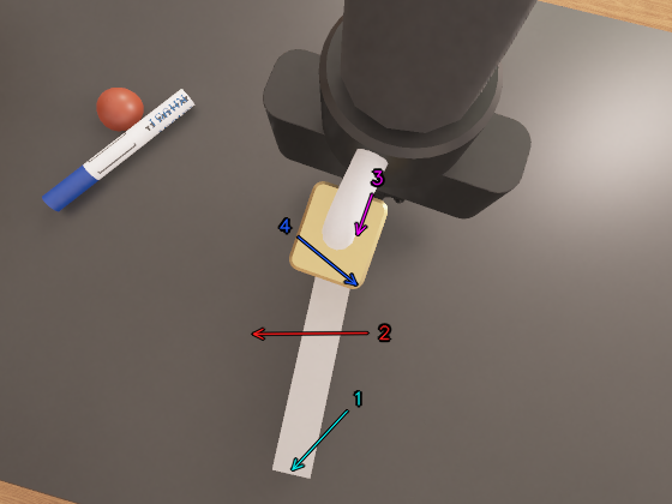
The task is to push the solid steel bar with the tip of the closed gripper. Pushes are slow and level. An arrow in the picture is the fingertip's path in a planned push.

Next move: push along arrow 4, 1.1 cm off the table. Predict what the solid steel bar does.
It slides, and turns clockwise by about 25° (seen from above).
